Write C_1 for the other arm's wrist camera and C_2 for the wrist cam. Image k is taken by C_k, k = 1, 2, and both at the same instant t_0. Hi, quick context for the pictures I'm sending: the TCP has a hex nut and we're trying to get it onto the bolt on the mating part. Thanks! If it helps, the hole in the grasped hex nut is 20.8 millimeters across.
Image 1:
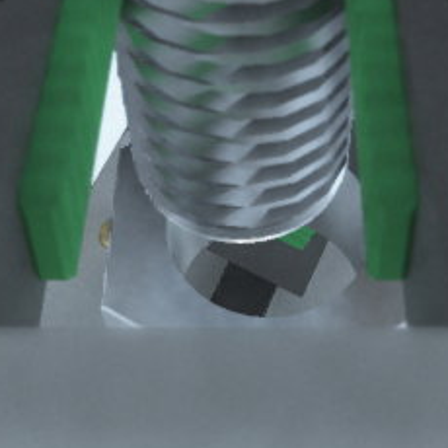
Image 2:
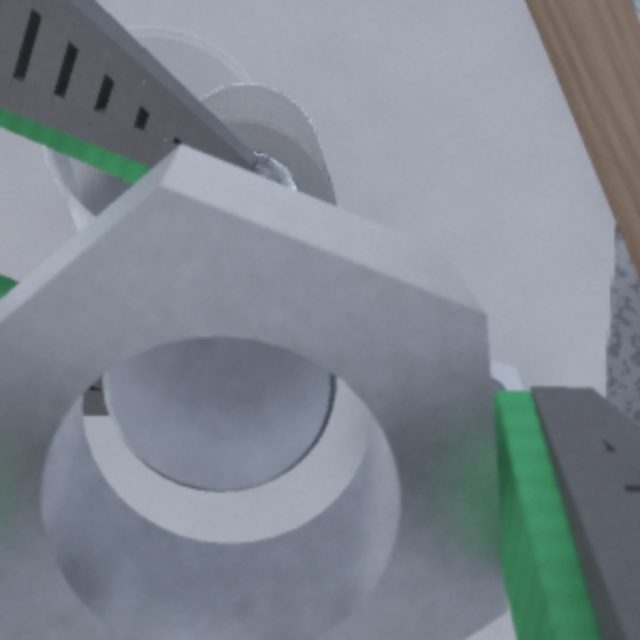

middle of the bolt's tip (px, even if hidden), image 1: (242, 153)
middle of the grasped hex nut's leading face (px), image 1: (269, 221)
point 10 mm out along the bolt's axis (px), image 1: (244, 212)
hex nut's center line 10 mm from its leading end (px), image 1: (269, 270)
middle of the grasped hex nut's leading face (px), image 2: (228, 412)
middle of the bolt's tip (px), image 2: (219, 387)
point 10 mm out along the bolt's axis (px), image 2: (214, 430)
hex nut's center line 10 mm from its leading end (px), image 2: (224, 465)
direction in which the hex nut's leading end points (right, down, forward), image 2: [0.00, -0.43, 0.90]
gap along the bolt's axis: 12 mm
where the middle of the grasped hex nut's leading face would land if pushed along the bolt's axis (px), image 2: (232, 361)
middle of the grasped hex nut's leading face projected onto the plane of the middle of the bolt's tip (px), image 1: (269, 151)
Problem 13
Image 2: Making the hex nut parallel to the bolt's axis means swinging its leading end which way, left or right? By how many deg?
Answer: 0.4° right
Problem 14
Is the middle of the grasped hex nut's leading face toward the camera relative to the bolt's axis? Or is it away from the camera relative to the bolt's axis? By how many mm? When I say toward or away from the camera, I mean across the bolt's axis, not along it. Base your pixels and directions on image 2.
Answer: 2 mm toward
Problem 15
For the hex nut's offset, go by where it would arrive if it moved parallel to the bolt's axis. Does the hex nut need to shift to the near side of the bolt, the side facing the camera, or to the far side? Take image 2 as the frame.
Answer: far
